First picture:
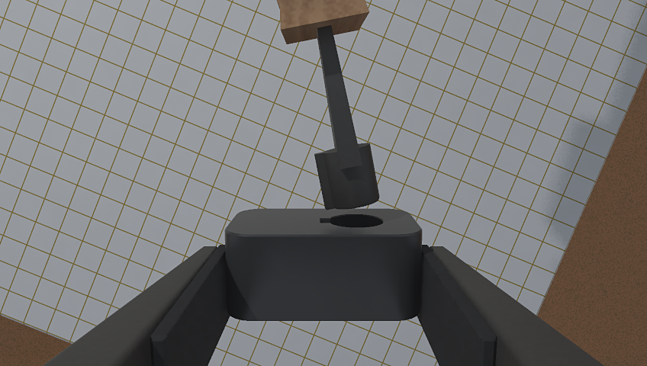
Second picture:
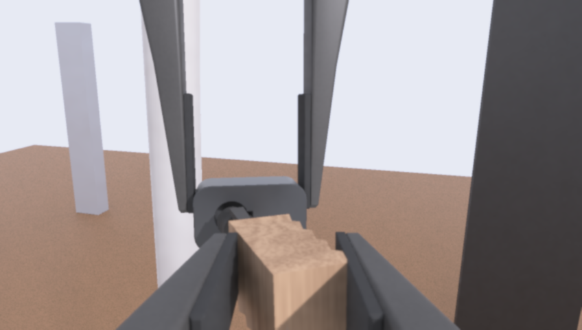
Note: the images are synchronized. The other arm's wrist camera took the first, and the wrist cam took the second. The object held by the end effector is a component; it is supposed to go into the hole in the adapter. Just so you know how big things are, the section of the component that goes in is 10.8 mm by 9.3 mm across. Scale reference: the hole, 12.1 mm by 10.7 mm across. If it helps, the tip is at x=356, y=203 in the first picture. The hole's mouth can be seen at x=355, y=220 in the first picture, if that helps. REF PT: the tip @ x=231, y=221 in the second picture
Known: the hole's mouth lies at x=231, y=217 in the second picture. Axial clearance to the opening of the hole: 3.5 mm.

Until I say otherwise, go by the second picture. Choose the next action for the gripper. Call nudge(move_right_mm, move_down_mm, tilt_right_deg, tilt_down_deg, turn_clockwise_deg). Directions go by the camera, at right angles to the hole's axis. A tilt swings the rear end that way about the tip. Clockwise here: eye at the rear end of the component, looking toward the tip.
nudge(0.1, -0.1, -11, 0, 1)
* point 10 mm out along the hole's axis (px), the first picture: x=356, y=169
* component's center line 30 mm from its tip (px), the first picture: x=326, y=46
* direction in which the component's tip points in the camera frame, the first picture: [0.19, 0.97, 0.15]
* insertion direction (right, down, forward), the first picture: [0.00, 0.99, 0.16]
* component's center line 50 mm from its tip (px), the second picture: x=283, y=282
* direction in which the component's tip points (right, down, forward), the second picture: [-0.34, -0.13, 0.93]
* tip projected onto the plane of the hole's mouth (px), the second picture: x=231, y=218
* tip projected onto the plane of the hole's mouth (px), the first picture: x=356, y=220
